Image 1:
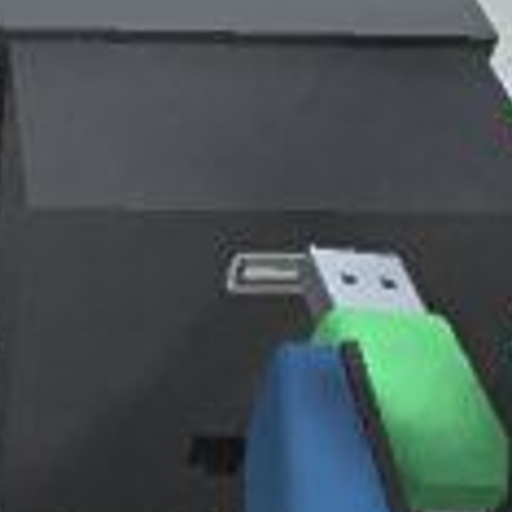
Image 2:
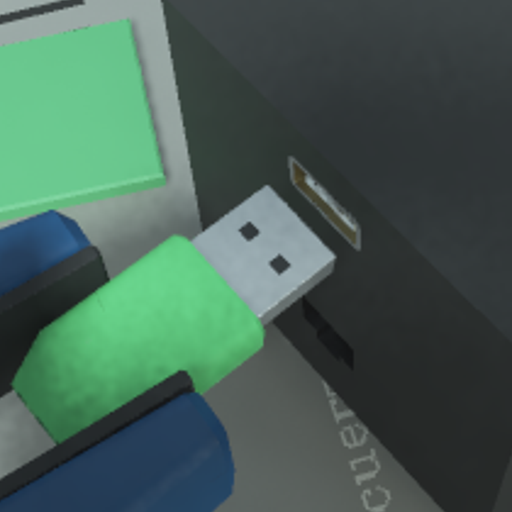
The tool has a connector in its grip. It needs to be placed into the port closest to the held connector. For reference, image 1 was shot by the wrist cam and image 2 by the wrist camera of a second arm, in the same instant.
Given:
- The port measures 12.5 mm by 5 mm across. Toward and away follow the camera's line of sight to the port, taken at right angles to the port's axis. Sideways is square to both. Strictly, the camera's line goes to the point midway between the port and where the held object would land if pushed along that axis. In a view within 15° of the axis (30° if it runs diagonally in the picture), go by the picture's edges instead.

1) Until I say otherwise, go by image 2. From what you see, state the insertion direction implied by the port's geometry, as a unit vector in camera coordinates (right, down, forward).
[0.79, -0.50, 0.36]
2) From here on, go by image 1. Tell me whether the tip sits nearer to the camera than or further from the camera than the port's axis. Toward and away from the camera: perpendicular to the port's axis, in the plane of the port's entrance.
nearer
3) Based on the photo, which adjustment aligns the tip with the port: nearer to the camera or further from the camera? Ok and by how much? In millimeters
4 mm further
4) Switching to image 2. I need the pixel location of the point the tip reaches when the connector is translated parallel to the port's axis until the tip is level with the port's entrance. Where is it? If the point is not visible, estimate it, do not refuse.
(348, 194)
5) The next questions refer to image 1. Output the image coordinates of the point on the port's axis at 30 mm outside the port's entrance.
(337, 442)
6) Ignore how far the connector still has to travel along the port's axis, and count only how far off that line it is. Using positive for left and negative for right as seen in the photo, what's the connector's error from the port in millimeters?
-8 mm
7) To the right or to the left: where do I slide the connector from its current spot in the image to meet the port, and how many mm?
To the left, 8 mm
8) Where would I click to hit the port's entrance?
(282, 272)
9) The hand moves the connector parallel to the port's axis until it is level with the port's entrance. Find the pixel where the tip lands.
(332, 229)
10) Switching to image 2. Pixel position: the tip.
(300, 227)
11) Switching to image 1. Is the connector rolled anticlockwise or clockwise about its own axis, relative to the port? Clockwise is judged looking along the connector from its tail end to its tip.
clockwise
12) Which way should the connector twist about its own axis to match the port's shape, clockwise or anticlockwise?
anticlockwise
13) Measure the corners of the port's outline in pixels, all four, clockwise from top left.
(239, 257), (333, 258), (323, 287), (232, 286)
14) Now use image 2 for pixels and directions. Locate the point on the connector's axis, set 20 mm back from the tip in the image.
(165, 330)
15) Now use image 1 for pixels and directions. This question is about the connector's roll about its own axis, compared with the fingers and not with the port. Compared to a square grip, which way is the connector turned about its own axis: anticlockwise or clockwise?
clockwise
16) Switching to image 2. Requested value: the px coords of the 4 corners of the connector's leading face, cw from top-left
(268, 182), (337, 256), (333, 271), (266, 200)
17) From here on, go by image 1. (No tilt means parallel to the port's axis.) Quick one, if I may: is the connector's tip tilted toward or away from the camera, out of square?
Toward
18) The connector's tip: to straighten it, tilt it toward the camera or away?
Away, by 2°.
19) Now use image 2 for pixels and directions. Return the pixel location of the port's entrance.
(324, 202)
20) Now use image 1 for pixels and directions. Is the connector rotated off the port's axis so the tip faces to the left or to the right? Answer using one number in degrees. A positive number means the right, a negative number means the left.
-3
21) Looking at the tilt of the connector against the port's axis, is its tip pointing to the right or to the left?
left
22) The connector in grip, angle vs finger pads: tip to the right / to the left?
left
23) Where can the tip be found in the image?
(346, 265)
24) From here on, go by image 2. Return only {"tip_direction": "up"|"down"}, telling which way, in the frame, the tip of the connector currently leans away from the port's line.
{"tip_direction": "up"}
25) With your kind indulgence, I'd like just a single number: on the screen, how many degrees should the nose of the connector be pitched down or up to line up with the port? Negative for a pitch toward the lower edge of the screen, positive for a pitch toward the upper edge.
-3°
